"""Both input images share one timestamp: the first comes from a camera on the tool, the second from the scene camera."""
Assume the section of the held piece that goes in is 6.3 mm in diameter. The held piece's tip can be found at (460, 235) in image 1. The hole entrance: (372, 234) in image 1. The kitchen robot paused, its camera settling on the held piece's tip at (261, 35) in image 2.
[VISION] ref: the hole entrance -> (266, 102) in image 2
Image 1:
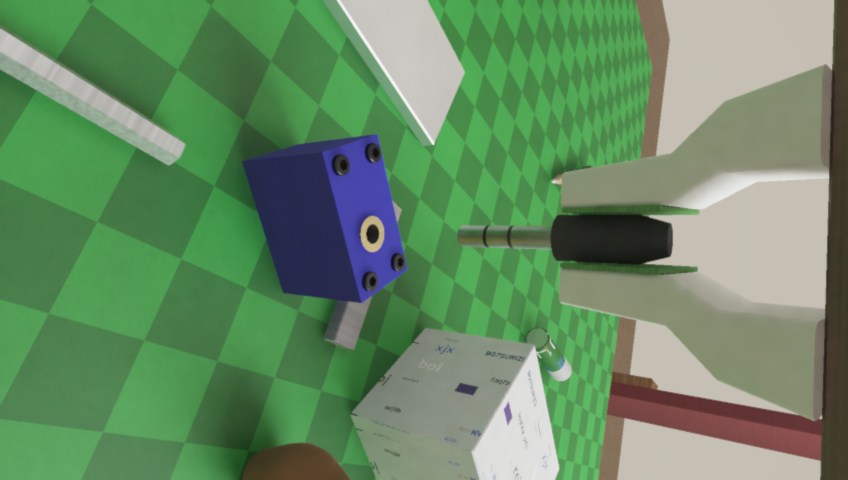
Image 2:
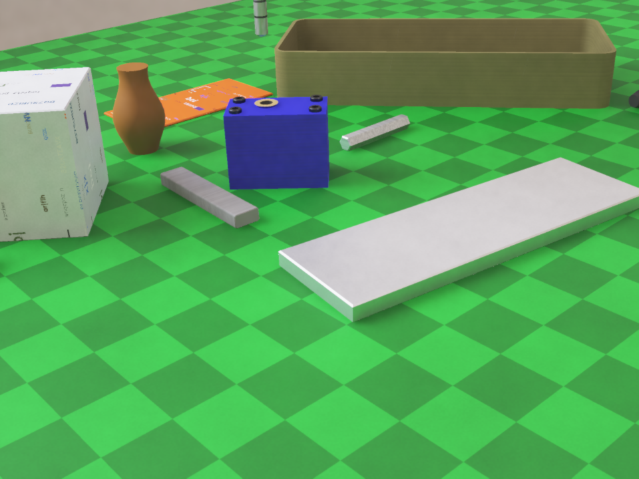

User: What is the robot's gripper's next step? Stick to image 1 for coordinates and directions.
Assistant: It's lined up and straight, so push it straight in.
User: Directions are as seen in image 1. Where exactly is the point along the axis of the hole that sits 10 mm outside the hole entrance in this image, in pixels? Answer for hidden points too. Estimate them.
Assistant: (395, 234)
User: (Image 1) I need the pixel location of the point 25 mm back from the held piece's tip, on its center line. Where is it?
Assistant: (540, 237)
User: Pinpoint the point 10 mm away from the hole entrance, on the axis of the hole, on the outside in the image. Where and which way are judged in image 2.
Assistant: (265, 83)
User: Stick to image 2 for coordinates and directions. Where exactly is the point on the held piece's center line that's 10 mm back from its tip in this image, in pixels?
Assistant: (260, 14)
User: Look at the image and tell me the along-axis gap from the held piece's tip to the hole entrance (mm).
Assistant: 34.6 mm
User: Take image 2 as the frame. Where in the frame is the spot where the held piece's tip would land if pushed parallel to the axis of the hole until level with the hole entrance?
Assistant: (266, 102)
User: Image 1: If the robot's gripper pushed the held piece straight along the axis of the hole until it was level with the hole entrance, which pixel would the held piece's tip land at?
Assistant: (372, 233)
